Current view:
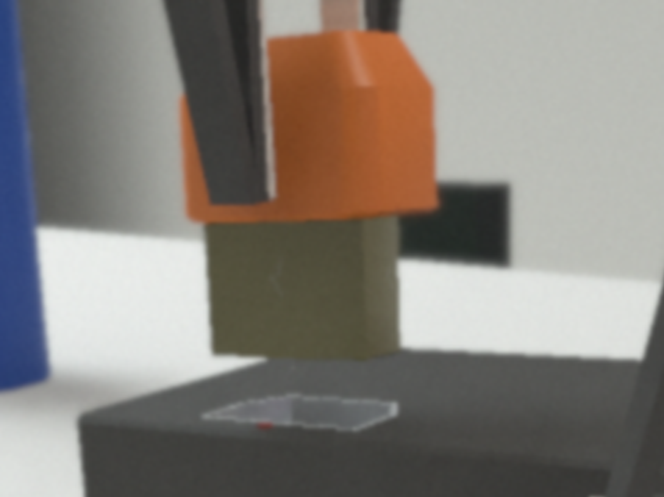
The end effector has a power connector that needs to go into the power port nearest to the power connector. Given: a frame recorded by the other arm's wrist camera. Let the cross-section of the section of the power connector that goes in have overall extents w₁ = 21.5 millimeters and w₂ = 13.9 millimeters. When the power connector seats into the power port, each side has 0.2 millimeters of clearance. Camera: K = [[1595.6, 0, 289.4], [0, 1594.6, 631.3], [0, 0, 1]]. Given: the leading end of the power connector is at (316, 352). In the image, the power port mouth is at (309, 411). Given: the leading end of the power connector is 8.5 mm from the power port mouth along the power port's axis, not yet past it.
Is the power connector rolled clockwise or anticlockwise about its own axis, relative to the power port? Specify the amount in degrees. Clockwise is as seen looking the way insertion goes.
anticlockwise, 2.1°

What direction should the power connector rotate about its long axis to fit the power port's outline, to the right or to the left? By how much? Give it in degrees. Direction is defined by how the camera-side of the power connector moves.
left, 2.1°

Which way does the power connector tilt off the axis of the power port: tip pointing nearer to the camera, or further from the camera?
nearer

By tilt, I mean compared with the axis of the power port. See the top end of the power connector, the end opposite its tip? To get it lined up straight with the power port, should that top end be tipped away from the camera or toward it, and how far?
Toward the camera, 2.9 degrees.

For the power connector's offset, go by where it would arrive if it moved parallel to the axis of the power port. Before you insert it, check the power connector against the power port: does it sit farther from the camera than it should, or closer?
Closer

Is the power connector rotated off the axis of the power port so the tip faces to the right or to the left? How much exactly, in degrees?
left, 0.4°

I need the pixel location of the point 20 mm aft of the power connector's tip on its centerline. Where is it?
(309, 180)

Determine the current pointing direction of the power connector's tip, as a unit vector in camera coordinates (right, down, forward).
[0.05, 0.96, 0.28]

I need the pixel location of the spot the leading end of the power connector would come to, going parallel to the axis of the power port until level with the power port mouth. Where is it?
(320, 421)

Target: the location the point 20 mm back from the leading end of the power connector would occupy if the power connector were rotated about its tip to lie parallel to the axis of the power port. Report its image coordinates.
(308, 180)

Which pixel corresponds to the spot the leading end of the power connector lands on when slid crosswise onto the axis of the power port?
(306, 343)
